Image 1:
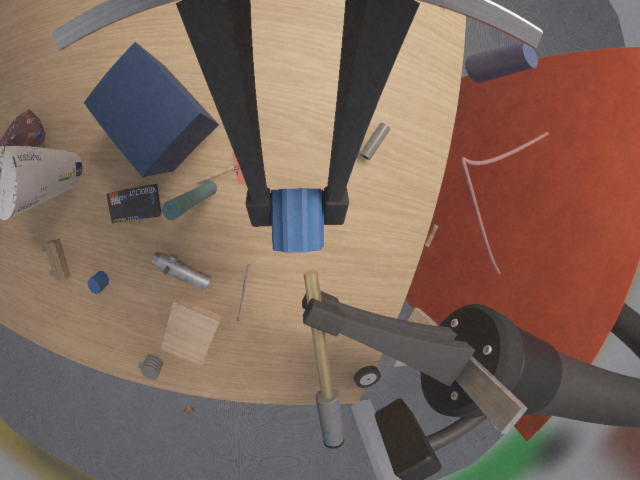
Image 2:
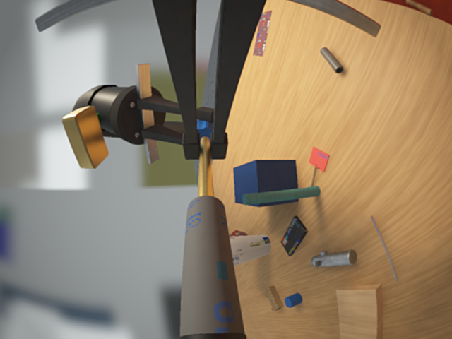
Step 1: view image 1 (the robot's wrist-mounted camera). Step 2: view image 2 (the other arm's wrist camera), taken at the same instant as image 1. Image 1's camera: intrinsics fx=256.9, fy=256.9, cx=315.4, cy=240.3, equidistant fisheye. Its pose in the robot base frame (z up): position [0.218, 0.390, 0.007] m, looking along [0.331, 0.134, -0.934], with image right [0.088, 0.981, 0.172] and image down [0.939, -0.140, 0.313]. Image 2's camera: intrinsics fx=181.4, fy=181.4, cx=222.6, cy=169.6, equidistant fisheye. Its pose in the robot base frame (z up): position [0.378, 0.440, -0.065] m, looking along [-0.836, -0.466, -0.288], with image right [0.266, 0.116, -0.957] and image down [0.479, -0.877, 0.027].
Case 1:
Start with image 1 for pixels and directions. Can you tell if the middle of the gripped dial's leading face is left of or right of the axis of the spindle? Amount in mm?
Left, 4 mm
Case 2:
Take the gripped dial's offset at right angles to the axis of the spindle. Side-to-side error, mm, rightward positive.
-4 mm
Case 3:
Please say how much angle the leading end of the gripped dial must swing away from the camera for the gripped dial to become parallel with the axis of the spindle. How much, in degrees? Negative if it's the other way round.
1
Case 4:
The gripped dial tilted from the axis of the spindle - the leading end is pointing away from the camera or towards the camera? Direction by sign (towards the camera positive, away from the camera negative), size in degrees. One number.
1
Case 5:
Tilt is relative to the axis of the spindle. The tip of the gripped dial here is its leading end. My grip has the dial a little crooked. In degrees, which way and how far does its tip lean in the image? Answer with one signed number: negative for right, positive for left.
6°
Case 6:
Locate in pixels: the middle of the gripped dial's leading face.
(297, 248)
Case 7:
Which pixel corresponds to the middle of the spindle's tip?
(310, 272)
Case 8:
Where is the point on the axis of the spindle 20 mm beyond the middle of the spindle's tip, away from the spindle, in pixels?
(304, 224)
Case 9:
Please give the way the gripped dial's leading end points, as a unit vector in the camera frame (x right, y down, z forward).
[0.01, 0.99, 0.14]
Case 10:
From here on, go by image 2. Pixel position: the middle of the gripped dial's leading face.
(205, 140)
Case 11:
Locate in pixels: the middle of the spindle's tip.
(205, 140)
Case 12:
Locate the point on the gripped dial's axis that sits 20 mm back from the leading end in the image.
(205, 130)
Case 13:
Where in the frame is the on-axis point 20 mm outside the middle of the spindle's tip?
(205, 132)
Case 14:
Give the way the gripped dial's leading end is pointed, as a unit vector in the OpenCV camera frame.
[0.07, 0.57, -0.82]
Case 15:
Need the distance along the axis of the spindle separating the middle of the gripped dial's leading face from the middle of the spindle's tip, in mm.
11 mm
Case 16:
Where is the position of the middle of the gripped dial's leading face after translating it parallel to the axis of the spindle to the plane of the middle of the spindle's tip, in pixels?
(205, 146)
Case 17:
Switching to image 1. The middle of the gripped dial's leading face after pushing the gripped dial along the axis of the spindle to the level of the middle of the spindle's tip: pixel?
(301, 273)
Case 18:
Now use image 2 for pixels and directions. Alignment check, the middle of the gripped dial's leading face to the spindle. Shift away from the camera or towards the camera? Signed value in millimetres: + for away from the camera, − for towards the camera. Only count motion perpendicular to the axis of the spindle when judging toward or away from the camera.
-4
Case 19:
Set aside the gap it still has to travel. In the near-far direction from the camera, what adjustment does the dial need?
Move it nearer the camera.
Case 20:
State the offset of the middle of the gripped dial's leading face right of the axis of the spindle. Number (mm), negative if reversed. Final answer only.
0
